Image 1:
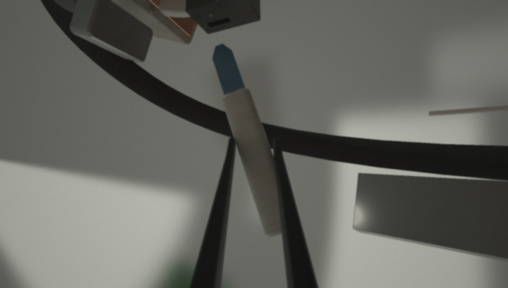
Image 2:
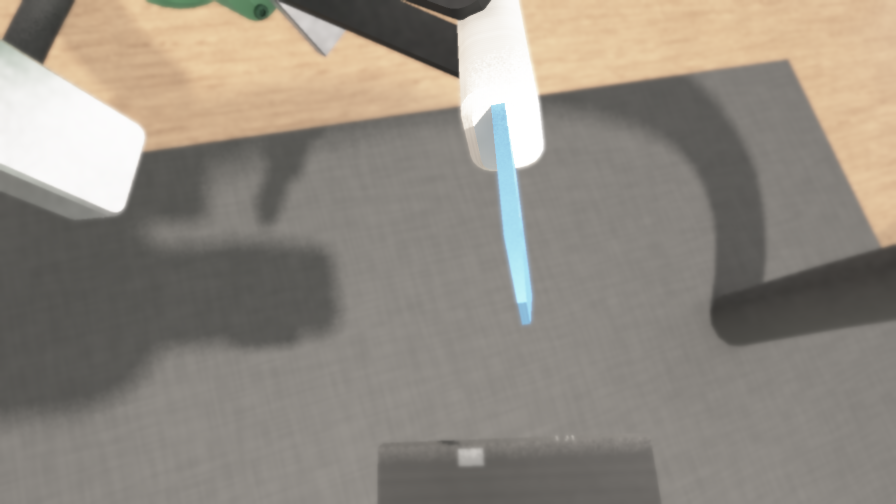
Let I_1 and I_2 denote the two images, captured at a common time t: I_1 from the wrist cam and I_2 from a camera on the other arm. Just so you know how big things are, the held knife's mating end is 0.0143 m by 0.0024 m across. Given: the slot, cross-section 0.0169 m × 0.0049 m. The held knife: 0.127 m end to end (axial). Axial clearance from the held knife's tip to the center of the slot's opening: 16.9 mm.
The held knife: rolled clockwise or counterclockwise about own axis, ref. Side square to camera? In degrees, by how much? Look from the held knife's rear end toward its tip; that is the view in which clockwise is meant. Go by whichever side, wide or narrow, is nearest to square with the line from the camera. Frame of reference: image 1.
counterclockwise, 7 degrees

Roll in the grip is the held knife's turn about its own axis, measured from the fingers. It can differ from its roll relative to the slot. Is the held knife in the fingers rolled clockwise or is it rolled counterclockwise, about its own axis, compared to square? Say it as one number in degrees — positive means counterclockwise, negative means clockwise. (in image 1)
11

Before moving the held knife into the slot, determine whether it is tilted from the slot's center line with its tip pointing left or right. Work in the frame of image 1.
left

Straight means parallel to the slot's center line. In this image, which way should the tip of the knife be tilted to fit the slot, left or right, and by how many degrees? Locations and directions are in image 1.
Right, 16 degrees

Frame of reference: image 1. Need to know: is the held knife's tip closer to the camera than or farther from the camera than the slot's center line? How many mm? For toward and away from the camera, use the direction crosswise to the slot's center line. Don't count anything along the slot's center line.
farther, 0.2 mm

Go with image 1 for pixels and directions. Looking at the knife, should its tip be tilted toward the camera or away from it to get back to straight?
toward

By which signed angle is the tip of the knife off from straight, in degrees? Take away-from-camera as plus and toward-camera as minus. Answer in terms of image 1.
+8°

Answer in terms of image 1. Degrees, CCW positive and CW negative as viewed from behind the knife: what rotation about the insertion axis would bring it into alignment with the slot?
11°

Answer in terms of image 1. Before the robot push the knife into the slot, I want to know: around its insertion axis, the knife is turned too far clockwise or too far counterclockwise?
Too far clockwise
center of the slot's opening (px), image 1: [219, 22]
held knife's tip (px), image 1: [219, 45]
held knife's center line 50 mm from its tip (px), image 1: [241, 110]
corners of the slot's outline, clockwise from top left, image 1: [206, 23], [228, 17], [231, 21], [210, 27]
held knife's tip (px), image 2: [524, 313]
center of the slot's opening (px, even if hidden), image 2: [534, 446]
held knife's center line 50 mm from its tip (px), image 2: [499, 98]
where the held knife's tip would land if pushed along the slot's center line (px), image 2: [536, 445]
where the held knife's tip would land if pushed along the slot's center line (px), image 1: [219, 22]
